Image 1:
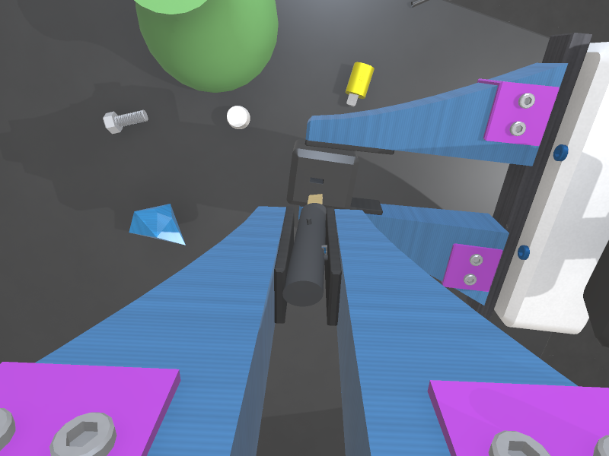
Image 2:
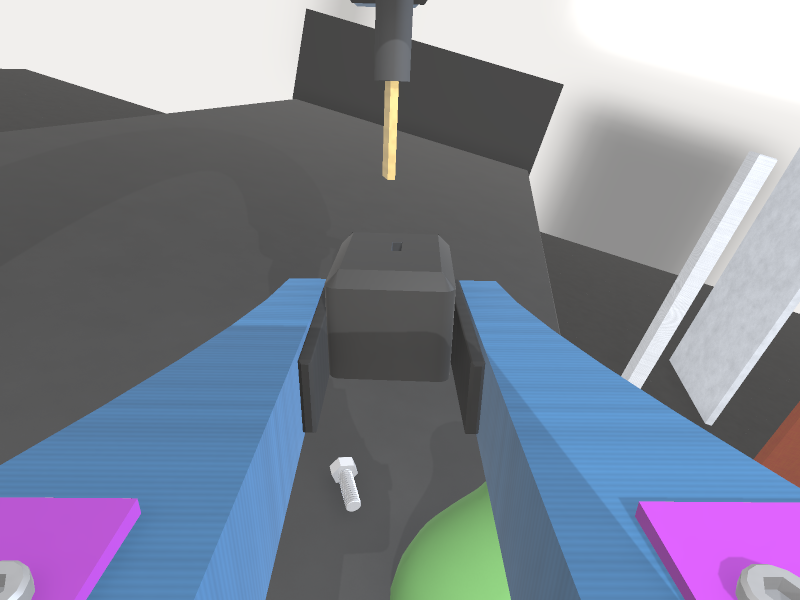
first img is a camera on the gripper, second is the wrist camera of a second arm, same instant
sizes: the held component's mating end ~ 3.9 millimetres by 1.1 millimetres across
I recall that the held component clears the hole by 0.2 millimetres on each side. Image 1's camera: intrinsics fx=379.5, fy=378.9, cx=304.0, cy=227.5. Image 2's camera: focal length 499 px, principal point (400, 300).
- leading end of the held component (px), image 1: (315, 196)
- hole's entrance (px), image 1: (316, 180)
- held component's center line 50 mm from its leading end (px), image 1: (304, 283)
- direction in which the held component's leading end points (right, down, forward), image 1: [0.07, -0.38, 0.92]
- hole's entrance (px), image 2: (396, 246)
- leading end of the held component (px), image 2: (388, 177)
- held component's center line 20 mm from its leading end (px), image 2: (393, 28)
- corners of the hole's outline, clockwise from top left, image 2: (392, 241), (401, 242), (400, 250), (391, 250)
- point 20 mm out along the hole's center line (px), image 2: (398, 114)
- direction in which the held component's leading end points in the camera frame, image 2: [-0.04, 0.92, 0.39]
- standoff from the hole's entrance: 10.9 mm
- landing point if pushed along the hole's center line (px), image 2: (388, 246)
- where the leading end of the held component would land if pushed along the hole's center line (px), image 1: (315, 184)

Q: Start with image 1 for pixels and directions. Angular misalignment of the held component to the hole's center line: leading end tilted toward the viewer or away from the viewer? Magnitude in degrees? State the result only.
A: away, 2 degrees

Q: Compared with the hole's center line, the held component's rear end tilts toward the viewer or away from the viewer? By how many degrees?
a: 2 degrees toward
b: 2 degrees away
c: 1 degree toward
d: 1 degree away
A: a

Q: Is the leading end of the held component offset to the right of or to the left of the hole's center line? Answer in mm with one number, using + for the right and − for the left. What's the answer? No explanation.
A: -0.2

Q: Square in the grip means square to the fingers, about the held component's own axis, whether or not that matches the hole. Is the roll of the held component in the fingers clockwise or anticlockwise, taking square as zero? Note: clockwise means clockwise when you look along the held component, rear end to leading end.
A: anticlockwise

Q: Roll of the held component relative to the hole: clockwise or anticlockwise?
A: anticlockwise

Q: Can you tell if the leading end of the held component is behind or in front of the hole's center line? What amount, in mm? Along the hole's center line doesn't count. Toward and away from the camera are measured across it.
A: behind, 1.4 mm
